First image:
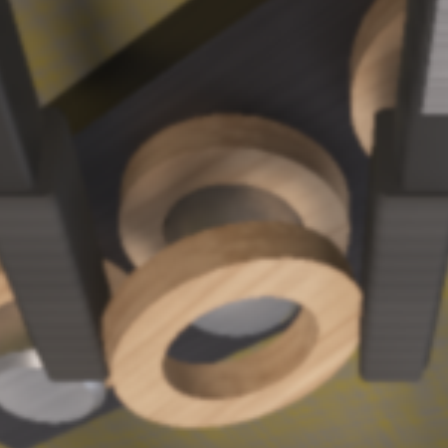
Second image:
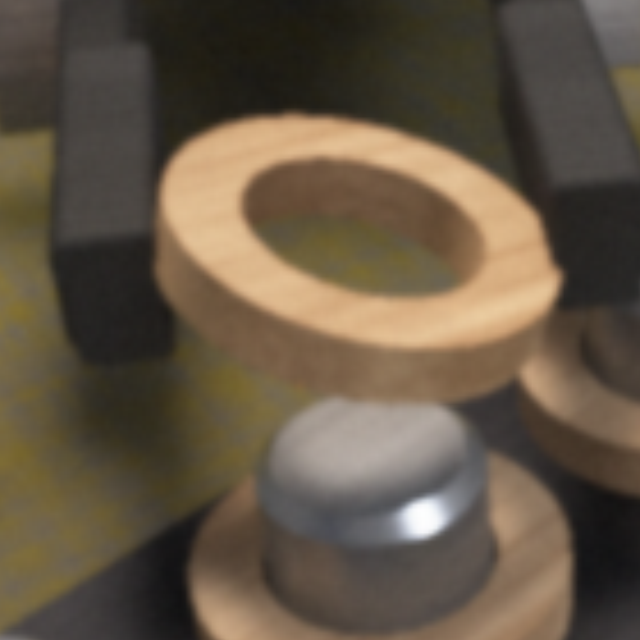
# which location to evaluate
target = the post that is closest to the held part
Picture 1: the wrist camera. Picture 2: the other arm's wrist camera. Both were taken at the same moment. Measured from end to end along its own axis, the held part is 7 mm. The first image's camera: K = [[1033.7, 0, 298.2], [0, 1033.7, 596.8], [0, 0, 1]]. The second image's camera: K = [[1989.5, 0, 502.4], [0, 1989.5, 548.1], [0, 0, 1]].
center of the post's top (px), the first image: (232, 300)
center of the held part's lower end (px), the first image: (228, 314)
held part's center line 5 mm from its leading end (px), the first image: (237, 340)
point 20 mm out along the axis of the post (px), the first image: (230, 400)
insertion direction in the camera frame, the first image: [0.00, -0.93, 0.37]
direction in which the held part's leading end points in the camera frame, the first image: [-0.30, -0.89, 0.34]
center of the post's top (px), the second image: (368, 451)
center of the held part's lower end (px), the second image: (350, 284)
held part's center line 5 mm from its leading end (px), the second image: (360, 242)
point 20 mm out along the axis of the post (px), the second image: (350, 288)
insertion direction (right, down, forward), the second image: [0.04, 0.74, 0.67]
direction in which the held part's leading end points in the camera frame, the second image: [-0.26, 0.74, 0.62]
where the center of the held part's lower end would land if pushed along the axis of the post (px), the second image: (360, 379)
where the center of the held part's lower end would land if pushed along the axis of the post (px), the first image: (230, 251)

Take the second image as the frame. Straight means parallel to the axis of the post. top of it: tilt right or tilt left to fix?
left

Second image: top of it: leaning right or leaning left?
right

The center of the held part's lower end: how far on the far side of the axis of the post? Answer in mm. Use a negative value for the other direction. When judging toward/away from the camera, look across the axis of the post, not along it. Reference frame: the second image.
+12.3
